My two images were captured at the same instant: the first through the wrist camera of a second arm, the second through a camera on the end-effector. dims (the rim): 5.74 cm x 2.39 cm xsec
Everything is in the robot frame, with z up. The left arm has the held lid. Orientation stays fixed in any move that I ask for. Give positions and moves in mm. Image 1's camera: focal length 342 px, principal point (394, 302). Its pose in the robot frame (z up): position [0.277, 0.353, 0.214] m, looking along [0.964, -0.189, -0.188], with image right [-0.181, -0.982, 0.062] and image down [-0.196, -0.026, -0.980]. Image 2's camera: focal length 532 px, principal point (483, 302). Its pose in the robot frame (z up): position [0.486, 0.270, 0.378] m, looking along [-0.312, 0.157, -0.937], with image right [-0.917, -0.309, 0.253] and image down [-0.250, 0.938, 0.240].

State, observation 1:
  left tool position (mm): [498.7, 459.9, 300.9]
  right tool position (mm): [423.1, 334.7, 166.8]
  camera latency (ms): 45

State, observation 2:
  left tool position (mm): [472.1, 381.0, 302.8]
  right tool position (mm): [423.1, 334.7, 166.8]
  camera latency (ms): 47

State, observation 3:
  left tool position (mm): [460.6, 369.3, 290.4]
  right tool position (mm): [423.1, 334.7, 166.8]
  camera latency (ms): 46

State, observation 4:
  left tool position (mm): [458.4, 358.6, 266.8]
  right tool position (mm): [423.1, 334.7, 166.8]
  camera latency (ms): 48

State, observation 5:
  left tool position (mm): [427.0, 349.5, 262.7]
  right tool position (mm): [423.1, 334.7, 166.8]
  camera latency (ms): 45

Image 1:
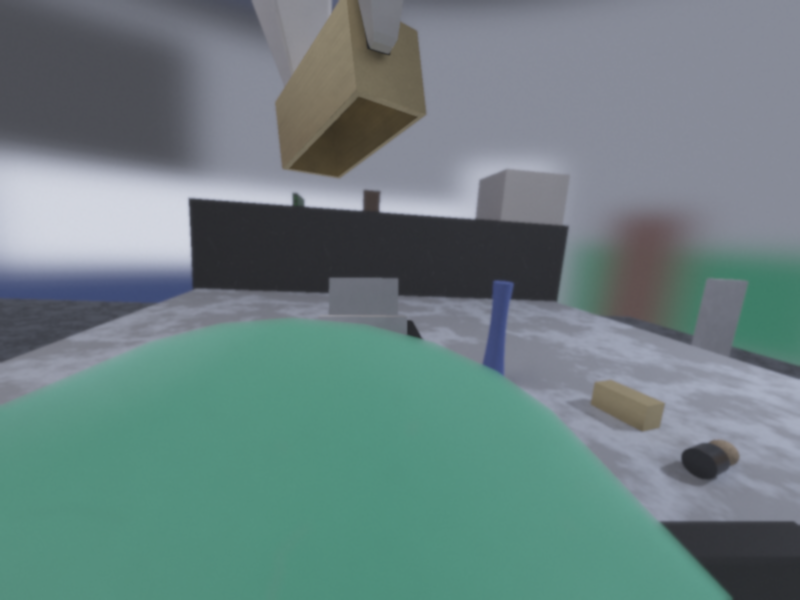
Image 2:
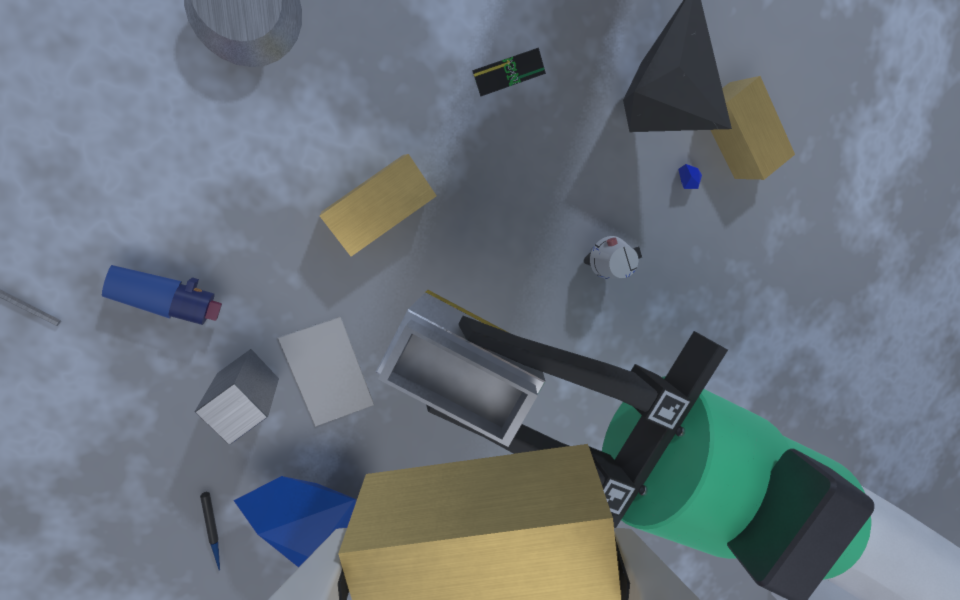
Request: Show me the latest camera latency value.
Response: 45 ms
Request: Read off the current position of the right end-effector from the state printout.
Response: [423.1, 334.7, 166.8]
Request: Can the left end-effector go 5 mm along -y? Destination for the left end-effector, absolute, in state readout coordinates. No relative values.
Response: [427.0, 344.5, 262.7]
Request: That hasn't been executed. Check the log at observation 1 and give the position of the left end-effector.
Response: [498.7, 459.9, 300.9]
